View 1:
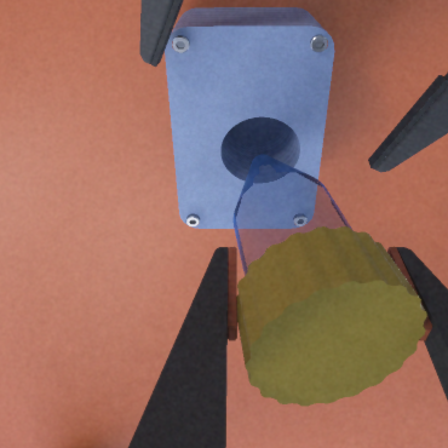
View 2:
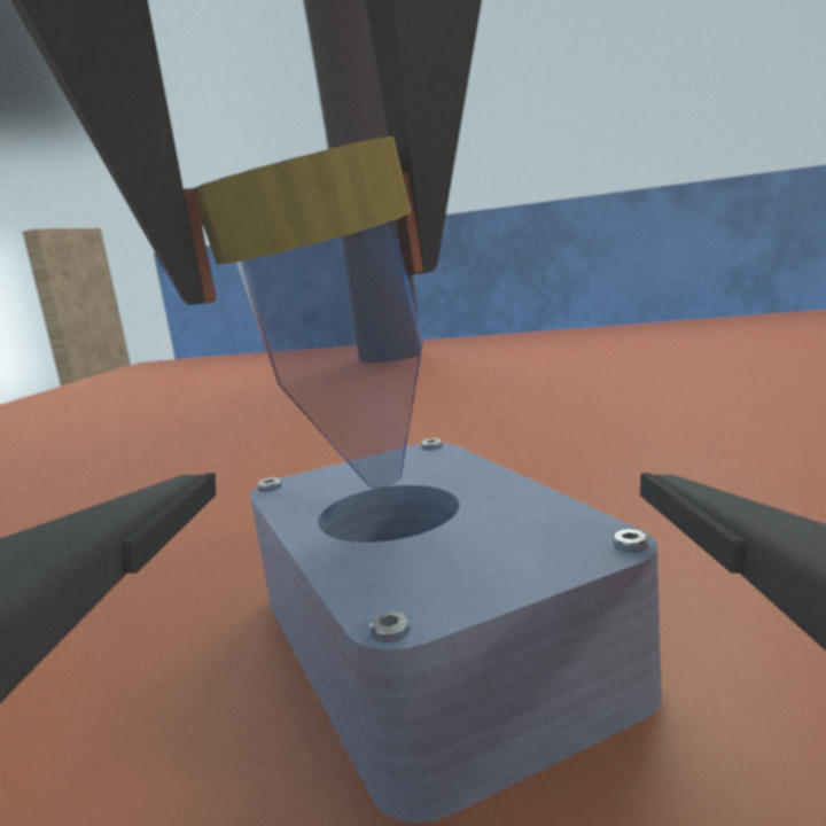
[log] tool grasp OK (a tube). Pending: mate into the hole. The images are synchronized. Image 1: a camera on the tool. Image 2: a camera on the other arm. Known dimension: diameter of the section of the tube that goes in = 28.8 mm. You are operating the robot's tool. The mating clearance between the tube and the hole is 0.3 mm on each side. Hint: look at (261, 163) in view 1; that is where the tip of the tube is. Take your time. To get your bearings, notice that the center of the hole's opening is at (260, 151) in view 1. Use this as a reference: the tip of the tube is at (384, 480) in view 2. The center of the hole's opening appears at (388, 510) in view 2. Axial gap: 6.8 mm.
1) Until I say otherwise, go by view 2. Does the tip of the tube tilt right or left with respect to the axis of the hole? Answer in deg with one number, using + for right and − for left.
8
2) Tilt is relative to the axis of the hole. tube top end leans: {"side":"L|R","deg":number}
{"side":"L","deg":8}
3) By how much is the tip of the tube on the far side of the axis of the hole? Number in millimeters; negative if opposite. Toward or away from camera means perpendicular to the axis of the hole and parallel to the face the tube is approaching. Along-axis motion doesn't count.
0
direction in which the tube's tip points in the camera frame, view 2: [0.24, 0.91, 0.33]
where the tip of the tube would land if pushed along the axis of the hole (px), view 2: (388, 510)
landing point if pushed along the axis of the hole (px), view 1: (260, 152)
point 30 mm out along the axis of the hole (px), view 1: (267, 211)
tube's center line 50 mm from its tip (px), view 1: (314, 290)
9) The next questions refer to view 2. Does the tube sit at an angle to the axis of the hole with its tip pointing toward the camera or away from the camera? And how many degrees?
away, 5 deg
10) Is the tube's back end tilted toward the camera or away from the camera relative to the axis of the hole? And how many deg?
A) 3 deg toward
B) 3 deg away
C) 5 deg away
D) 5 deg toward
D
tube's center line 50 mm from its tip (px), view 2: (313, 235)
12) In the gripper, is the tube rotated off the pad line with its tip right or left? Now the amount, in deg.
right, 9 deg
